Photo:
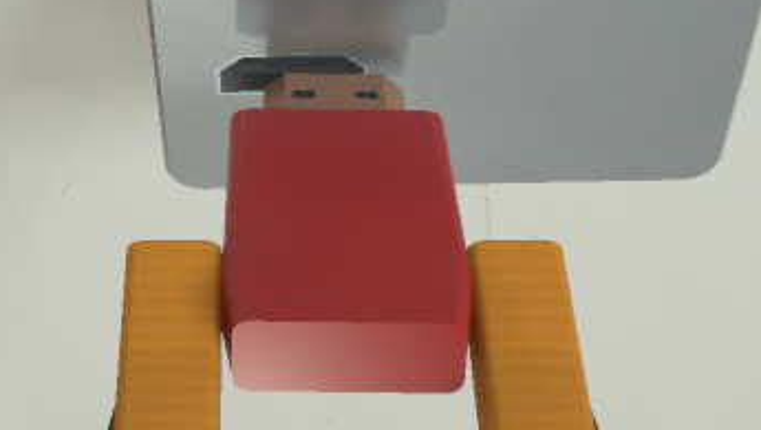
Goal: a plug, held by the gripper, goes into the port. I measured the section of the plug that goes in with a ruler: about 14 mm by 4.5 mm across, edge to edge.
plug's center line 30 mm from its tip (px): (344, 280)
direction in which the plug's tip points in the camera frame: [0.02, -0.40, 0.91]
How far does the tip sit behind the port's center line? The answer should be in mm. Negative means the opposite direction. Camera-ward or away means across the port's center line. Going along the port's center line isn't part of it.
0.3
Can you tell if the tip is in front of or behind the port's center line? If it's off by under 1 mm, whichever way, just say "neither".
neither
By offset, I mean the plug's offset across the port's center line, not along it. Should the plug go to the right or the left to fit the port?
It should go to the left.
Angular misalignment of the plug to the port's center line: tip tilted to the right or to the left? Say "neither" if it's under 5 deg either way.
neither
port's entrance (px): (292, 73)
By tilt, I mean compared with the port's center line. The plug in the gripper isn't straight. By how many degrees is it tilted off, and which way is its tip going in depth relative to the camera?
18°, tip away from the camera
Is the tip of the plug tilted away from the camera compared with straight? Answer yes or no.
yes
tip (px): (333, 91)
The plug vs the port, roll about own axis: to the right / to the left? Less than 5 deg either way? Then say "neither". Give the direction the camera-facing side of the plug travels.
neither
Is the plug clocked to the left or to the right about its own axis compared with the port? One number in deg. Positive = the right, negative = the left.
2
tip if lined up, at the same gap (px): (292, 91)
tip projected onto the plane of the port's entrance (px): (332, 73)
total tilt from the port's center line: 18 deg
